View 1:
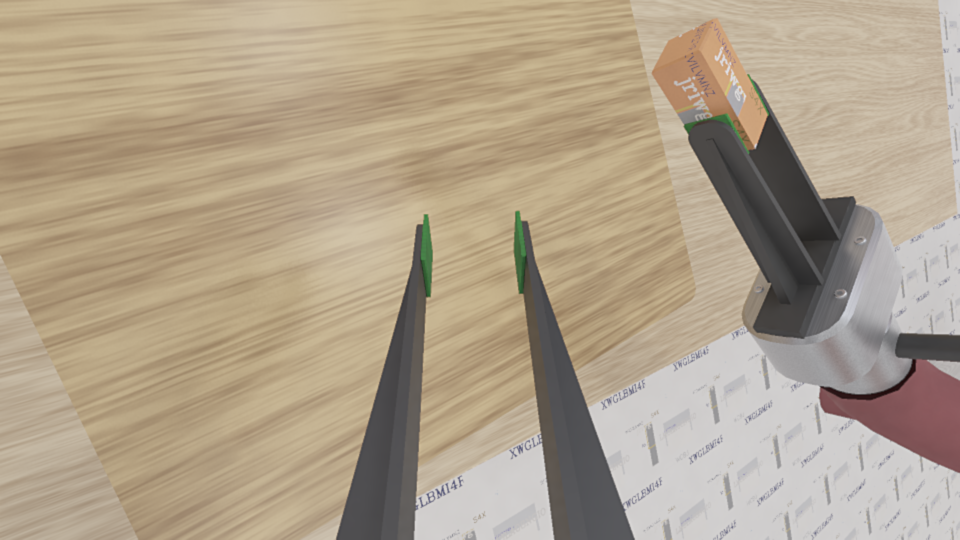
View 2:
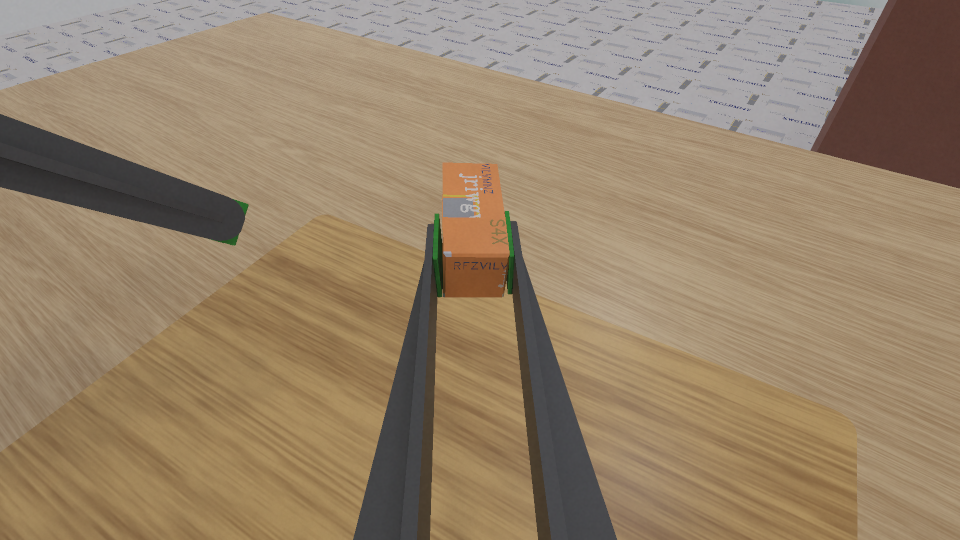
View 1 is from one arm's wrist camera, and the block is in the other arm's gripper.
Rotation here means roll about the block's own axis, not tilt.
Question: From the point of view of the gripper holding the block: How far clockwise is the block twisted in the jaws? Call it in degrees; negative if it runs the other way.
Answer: 5
